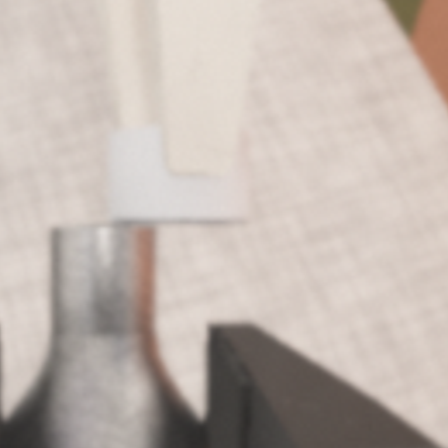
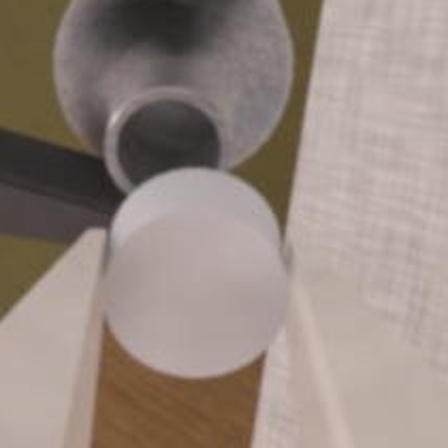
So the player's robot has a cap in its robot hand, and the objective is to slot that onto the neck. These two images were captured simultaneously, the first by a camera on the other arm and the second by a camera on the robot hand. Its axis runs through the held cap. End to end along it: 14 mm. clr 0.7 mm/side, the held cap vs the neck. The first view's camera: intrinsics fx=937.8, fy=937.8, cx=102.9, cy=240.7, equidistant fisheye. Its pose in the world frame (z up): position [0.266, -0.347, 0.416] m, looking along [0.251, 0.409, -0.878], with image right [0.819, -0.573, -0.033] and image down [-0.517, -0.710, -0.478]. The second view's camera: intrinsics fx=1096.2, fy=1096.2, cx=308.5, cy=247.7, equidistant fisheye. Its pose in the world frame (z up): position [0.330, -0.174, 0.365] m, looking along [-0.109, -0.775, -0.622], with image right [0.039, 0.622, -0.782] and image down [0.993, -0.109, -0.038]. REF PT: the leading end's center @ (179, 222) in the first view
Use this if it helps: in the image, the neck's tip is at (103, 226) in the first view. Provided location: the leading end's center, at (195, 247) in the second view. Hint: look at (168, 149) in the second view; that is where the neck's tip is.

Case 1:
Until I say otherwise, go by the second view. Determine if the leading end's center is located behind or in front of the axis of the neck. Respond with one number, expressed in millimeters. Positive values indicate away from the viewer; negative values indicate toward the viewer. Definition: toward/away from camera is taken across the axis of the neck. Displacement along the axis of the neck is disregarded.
13.1
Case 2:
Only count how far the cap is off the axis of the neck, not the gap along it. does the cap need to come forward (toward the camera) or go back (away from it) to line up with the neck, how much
forward, 13.1 mm
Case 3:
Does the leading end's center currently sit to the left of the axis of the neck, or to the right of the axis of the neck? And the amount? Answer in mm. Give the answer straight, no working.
Right, 3.5 mm
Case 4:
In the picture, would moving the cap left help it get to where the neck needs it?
Yes
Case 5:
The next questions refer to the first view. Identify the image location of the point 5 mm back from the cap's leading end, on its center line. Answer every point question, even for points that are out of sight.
(179, 190)
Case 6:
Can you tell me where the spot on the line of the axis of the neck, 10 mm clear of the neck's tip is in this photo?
(103, 158)
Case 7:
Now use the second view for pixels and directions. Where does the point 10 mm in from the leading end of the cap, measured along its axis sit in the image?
(195, 282)
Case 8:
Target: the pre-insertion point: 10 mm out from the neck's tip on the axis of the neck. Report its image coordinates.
(167, 178)
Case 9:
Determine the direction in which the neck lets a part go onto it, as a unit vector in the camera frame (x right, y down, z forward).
[-0.10, -0.42, 0.90]
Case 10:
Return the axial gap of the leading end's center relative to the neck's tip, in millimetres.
0.8 mm
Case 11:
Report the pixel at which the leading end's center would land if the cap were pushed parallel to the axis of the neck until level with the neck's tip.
(195, 245)
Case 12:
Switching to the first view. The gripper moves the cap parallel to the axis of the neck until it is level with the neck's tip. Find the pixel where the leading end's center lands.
(179, 227)
